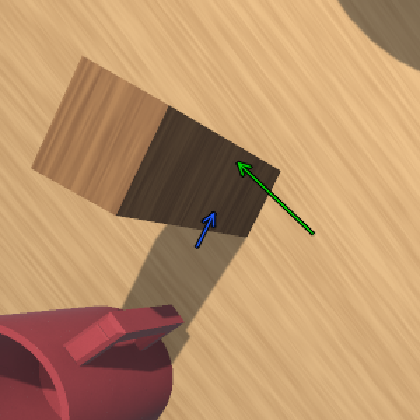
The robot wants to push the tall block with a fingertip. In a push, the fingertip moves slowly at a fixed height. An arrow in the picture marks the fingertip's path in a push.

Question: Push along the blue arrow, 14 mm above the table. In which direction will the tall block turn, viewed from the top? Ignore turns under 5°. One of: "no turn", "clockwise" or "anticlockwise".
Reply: no turn
